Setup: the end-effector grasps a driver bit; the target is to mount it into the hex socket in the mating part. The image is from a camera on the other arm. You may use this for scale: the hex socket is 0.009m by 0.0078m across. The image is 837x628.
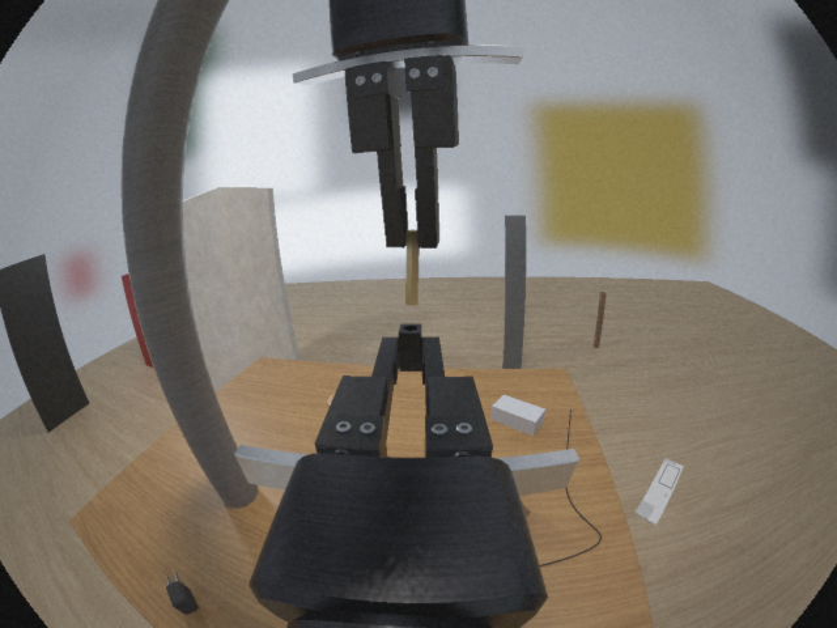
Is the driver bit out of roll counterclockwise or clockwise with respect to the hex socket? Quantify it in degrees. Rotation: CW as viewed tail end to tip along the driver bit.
Hard to tell from this view: somewhere between 40 degrees clockwise and 4 degrees counterclockwise. I'd look again from closer, or from another side.
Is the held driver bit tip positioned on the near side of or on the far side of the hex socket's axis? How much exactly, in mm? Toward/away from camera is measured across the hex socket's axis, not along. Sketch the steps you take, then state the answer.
Tip at (412, 303), hex socket at (410, 328)
Gap along the axis ≈ 11.7 mm
Pushed straight in, it lands at (412, 322)
Its miss has a component of 5.4 px to the far side
Scale that way ≈ 0.62 px/mm
Offset = 5.4 / 0.62 = 8.7 mm
So: far side, 8.7 mm
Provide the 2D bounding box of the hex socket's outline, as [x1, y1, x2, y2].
[403, 325, 417, 330]
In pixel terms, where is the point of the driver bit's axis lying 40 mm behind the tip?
(413, 234)
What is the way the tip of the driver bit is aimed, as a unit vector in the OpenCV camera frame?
[-0.02, 0.93, 0.36]
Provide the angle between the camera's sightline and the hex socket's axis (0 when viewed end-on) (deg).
69 degrees
